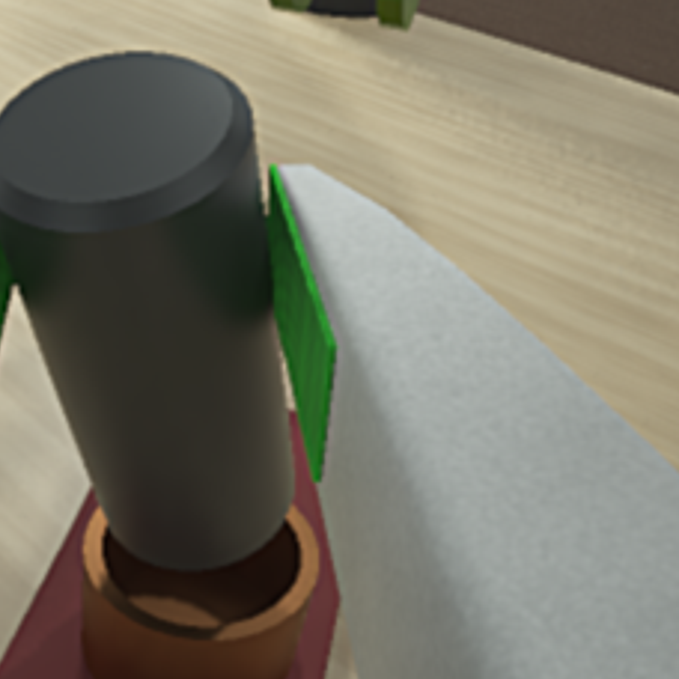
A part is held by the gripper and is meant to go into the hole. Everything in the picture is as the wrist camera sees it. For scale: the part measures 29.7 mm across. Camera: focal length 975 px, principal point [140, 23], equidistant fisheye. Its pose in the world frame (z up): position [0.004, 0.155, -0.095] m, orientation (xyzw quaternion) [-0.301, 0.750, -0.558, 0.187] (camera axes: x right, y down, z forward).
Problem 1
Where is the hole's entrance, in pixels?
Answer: [202, 549]

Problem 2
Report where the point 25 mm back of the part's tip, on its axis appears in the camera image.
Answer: [175, 398]

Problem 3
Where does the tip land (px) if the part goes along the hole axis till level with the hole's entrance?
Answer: [192, 537]

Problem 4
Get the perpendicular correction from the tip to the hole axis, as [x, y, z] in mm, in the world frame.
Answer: [-2.7, 0.9, 0.0]

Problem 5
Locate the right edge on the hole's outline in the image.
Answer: [302, 559]

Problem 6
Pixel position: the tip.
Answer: [198, 492]

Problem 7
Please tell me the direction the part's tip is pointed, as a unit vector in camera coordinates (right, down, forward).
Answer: [0.17, 0.85, 0.50]

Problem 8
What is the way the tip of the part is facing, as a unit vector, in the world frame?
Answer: [-0.02, -0.31, -0.95]

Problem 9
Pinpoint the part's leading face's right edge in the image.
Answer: [282, 493]

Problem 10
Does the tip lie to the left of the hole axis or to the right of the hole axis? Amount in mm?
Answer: 1.8 mm left

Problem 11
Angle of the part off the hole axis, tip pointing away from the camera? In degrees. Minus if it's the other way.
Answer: 14.5

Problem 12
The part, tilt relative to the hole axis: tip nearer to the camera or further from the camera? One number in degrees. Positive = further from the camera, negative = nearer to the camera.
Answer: 14.5

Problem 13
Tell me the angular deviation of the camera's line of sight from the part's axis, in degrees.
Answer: 32.2

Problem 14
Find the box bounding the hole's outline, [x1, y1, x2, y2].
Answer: [101, 481, 302, 626]

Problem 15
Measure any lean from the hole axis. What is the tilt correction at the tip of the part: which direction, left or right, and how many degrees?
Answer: Left, 10.7°

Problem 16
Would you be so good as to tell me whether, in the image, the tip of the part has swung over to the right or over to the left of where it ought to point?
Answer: It has swung 10.7° over to the right.

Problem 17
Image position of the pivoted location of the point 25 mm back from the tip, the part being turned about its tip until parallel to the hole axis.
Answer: [214, 368]

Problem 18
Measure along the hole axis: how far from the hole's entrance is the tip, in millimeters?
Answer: 10.8 mm

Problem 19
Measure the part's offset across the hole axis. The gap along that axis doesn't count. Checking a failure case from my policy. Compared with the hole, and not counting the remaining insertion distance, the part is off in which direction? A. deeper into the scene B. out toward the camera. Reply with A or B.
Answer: A

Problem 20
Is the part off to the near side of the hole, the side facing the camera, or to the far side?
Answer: far

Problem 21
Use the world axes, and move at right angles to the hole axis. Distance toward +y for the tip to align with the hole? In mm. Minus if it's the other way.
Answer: 0.9
